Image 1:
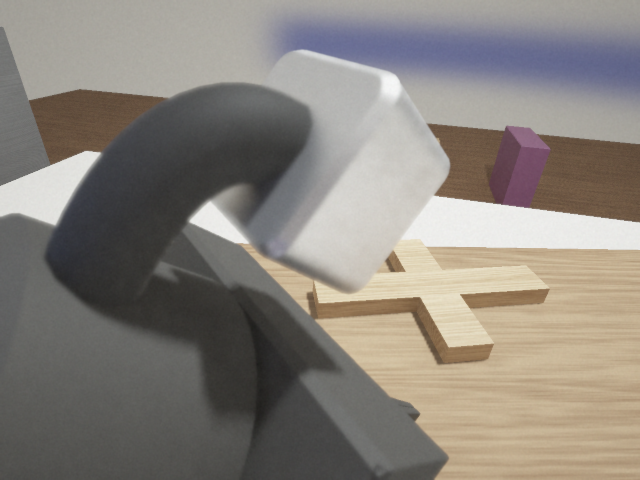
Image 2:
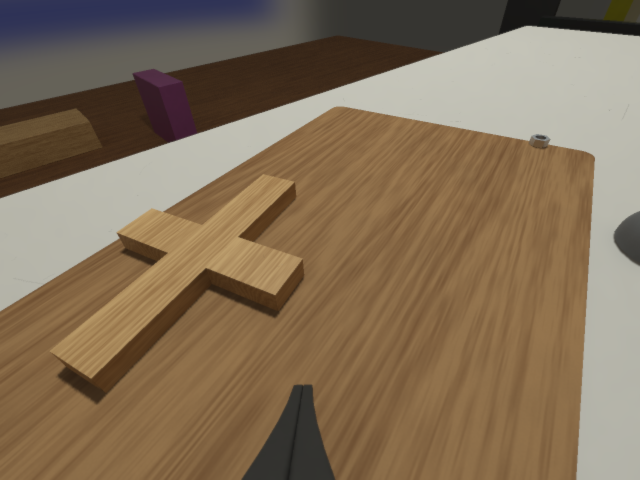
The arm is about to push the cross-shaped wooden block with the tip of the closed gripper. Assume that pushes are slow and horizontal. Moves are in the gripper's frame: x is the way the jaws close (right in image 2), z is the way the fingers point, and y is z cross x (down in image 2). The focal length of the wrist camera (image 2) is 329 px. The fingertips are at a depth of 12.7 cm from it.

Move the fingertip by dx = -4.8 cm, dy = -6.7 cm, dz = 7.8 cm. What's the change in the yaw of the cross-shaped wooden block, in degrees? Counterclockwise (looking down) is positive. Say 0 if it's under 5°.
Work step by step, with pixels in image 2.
The push goes from (303, 389) to (230, 227).
In image 2, it goes mostly up.
The center of mass is at (206, 252).
The push's line passes right of the center of mass.
Pushing up, right of the center of mass, turns it counterclockwise.
Answer: 32

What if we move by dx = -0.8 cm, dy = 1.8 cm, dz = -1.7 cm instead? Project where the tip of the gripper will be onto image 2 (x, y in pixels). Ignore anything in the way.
(278, 467)

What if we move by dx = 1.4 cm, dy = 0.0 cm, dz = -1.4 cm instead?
(342, 407)
